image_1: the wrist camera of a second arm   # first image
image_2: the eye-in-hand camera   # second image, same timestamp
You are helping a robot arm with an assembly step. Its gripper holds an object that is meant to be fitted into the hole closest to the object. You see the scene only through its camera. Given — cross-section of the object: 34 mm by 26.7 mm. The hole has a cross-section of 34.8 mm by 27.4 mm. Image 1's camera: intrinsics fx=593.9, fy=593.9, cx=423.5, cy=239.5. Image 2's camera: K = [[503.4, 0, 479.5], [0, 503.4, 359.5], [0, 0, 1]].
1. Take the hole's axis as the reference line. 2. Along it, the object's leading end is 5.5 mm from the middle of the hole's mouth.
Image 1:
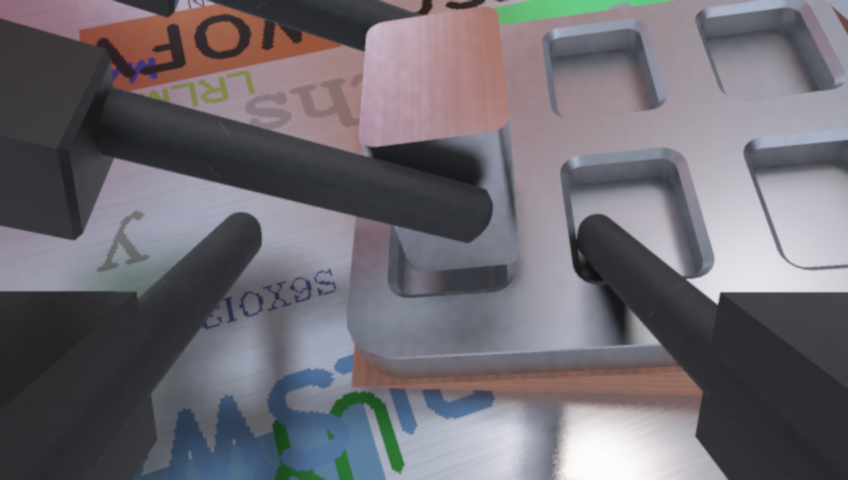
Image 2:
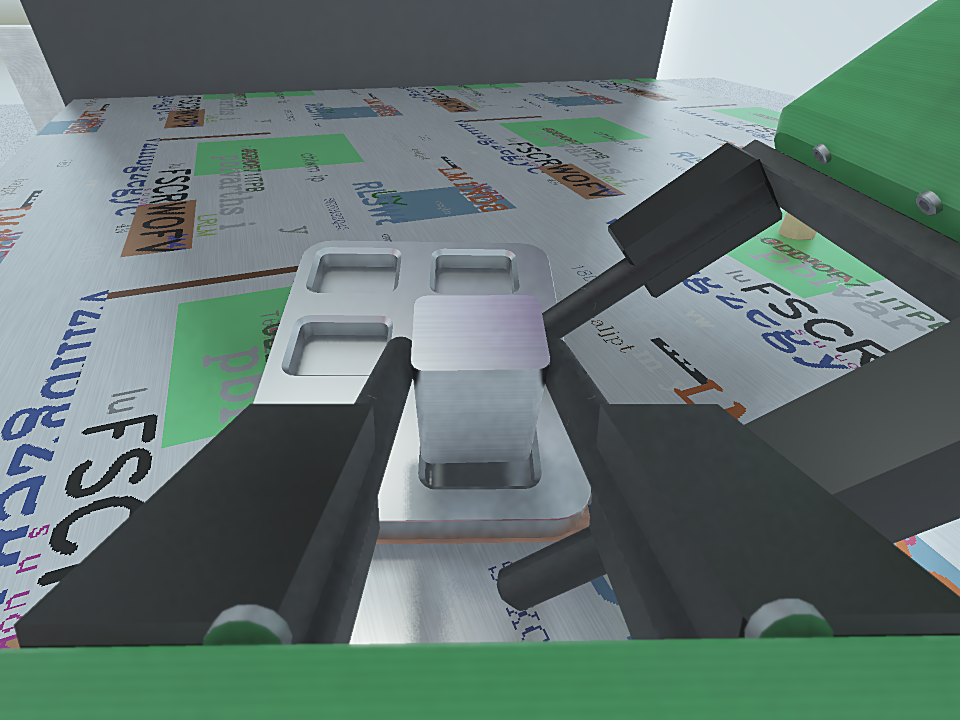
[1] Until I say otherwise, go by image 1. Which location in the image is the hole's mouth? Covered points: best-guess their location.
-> (449, 227)
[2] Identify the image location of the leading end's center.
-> (461, 209)
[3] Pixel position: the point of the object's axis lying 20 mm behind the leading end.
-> (450, 156)
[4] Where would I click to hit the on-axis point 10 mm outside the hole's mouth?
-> (444, 204)
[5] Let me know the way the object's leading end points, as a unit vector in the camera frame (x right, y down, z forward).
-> [0.18, 0.54, 0.82]
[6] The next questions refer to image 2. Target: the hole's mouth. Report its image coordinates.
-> (479, 445)
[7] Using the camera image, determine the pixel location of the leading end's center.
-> (474, 425)
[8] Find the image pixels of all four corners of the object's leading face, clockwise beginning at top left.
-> (423, 393), (522, 392), (531, 461), (420, 463)
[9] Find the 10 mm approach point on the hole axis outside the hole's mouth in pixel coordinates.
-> (480, 428)
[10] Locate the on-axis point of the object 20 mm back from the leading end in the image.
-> (476, 387)
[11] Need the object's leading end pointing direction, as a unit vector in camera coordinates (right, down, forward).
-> [-0.03, 0.66, 0.75]
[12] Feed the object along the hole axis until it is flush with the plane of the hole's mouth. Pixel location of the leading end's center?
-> (474, 435)
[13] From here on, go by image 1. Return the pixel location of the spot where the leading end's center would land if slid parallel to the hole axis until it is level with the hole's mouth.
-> (464, 221)
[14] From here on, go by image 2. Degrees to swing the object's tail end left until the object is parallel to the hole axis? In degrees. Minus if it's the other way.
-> 0
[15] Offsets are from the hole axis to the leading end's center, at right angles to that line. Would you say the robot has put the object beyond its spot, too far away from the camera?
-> Yes
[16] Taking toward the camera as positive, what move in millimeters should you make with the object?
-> 3.7 mm
